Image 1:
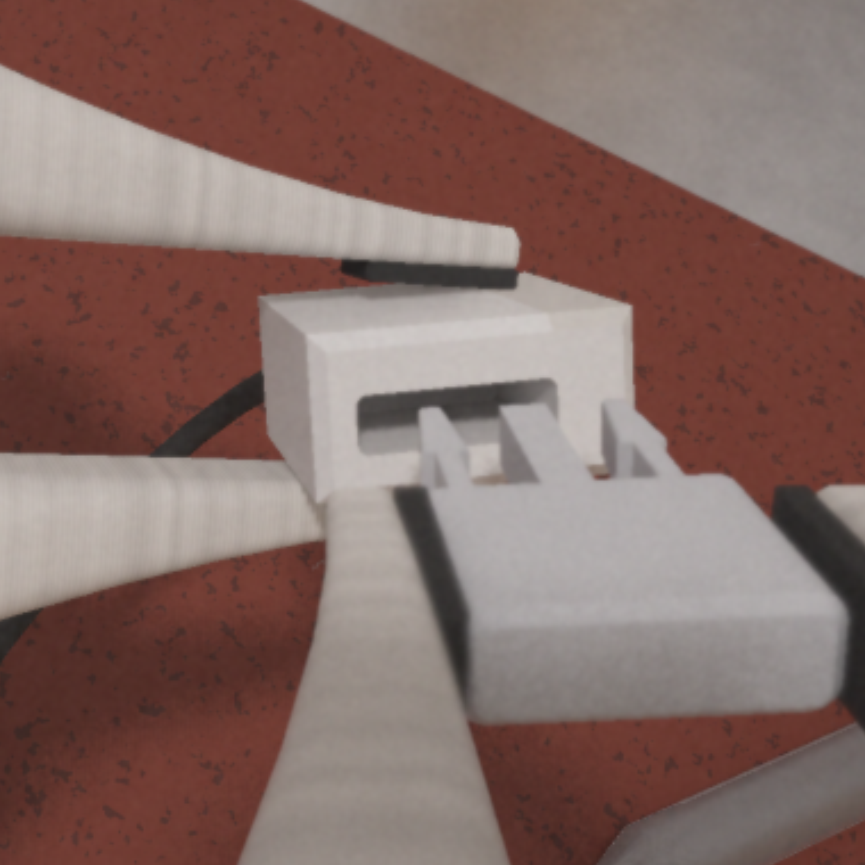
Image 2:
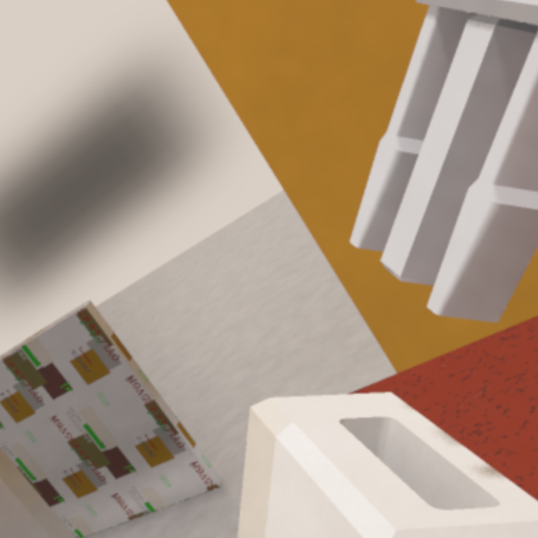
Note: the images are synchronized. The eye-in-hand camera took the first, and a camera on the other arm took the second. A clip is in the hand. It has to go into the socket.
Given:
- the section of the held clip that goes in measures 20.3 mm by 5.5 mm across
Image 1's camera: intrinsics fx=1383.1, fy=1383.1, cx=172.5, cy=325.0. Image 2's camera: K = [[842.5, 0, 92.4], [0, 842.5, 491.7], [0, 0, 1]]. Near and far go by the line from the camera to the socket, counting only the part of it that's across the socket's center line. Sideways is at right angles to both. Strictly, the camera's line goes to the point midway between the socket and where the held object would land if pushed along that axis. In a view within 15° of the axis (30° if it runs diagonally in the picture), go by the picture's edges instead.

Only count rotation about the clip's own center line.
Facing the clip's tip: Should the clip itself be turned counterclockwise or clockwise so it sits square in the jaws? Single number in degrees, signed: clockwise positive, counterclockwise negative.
-3
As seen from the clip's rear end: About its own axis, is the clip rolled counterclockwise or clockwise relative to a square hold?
counterclockwise
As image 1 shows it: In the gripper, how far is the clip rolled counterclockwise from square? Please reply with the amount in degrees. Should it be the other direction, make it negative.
3
